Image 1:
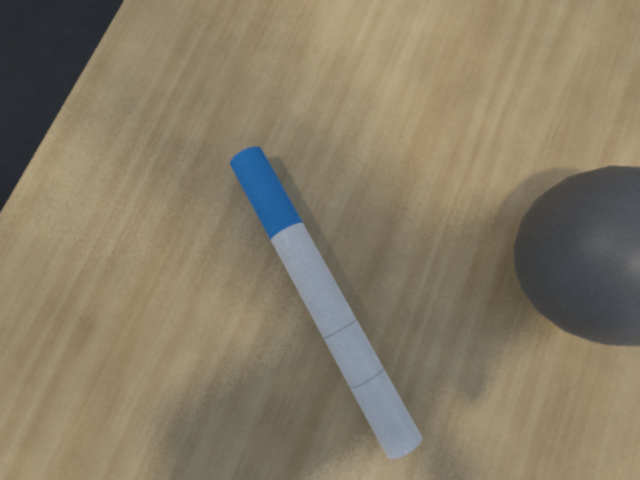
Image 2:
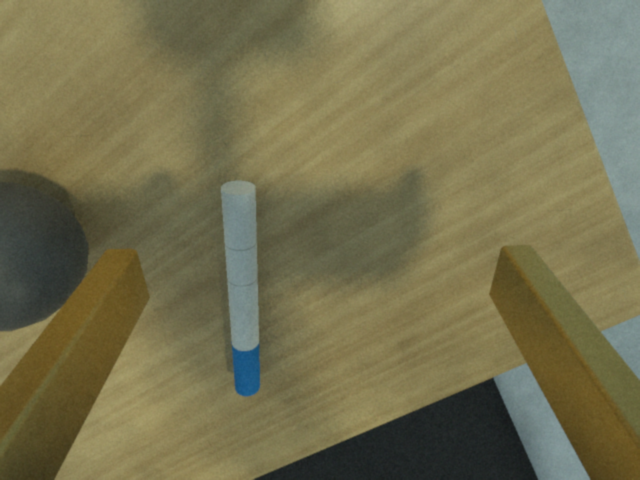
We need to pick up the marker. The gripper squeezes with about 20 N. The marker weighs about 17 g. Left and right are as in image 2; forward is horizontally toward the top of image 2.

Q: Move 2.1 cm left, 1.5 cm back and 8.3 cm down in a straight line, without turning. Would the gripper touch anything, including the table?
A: No
